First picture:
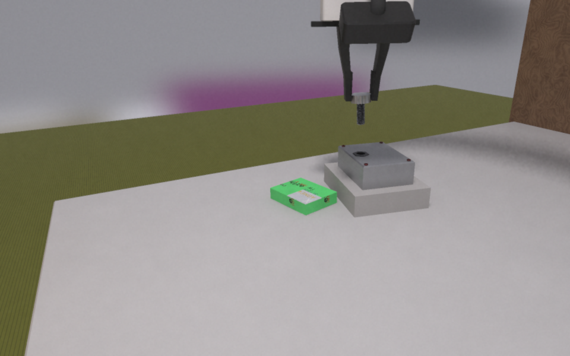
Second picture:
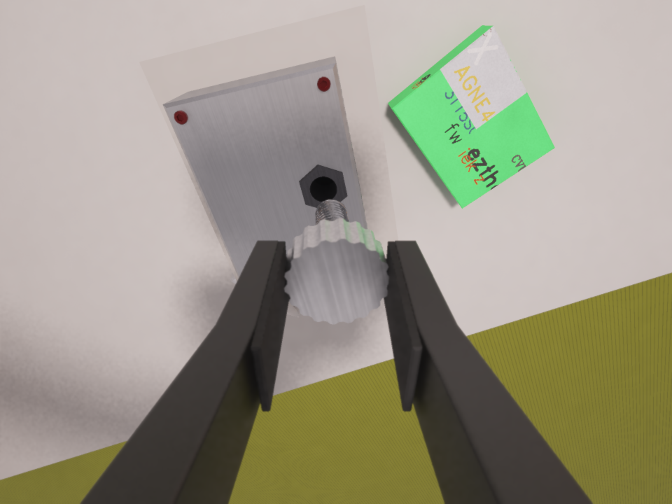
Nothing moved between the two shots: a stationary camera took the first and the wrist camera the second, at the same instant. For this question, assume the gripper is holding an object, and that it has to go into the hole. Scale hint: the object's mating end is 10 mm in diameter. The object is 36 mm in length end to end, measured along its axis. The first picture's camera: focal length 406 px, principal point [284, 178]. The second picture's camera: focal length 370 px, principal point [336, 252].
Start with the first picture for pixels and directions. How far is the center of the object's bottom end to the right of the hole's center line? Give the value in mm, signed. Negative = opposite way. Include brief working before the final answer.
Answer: Tip at [360, 123], hole at [360, 153]
Gap along the axis ≈ 40.3 mm
Pushed straight in, it lands at [359, 155]
Its miss has a component of 1.3 px left
Scale that way ≈ 0.81 px/mm
Offset = 1.3 / 0.81 = 1.6 mm
Final answer: -1.6
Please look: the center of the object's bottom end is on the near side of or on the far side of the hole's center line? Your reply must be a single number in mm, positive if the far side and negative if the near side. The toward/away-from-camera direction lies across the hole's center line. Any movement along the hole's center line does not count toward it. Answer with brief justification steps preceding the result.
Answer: The first picture: tip at [360, 123], hole at [360, 153]
The second picture: tip at [331, 213], hole at [323, 189]
Let g be the gap along the axis, d the offset away from the first picture's camera, and s the offset to the right in the first picture
s ≈ -1.6 mm
In the first picture it looks 35.5 mm out along the axis: 0.95 g + 0.31 d = 35.5
In the second picture it looks 7.2 mm out along the axis: 0.38 g + 0.92 d - 0.11 s = 7.2
Solving: g = 40.3 mm, d = -9.0 mm
Final answer: -9.0
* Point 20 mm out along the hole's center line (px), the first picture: [361, 138]
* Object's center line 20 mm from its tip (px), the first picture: [360, 107]
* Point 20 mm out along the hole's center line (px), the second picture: [322, 210]
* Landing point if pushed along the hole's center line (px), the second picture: [331, 168]
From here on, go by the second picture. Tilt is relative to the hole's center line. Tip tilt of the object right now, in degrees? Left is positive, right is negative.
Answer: +3°
